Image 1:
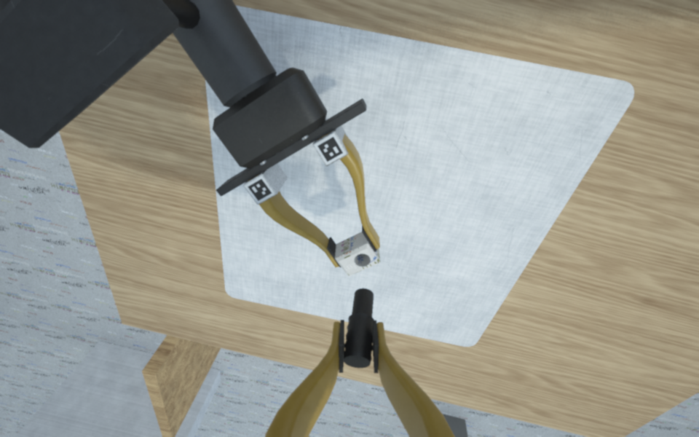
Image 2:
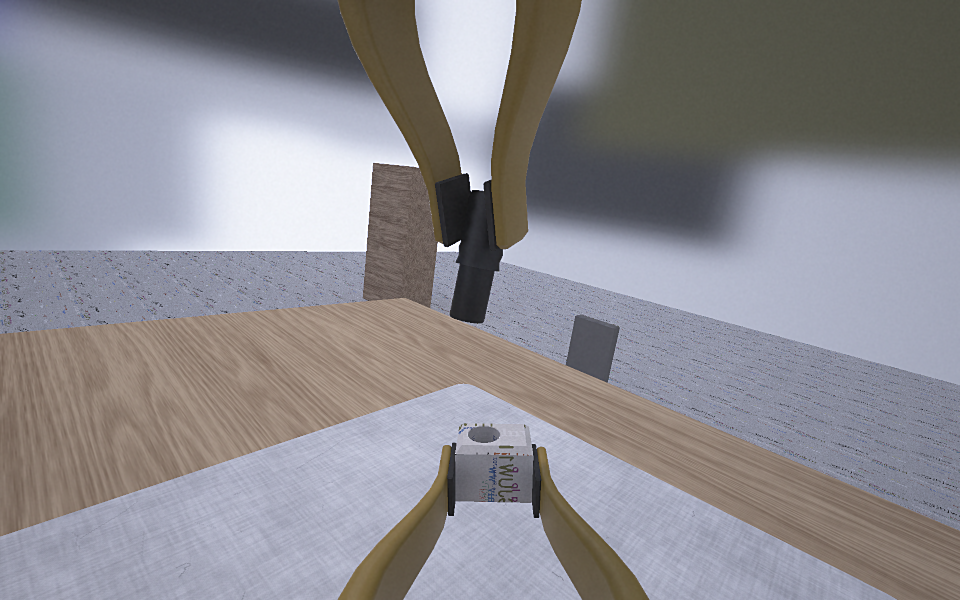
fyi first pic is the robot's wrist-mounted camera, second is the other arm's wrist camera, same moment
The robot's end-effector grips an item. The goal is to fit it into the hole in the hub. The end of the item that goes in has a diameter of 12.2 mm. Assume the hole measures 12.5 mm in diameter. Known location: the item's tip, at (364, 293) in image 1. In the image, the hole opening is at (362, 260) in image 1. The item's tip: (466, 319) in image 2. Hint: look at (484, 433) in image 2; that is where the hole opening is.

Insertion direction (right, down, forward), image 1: [0.02, -0.50, 0.87]
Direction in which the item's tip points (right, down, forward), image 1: [0.12, -0.67, 0.73]
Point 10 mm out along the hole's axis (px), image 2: (484, 410)
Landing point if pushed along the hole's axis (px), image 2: (467, 447)
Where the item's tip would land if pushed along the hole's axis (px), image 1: (362, 247)

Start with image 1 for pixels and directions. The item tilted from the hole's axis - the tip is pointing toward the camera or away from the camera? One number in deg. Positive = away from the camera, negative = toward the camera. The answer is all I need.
-12

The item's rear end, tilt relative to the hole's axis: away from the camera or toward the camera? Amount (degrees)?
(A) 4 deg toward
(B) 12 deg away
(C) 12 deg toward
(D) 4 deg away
B

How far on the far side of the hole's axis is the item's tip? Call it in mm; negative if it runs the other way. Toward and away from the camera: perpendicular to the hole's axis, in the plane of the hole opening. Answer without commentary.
-12

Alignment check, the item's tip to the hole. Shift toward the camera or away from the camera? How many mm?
Away, 12 mm

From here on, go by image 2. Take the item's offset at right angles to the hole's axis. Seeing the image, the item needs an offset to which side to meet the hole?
The right

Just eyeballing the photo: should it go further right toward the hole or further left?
It should go further right.
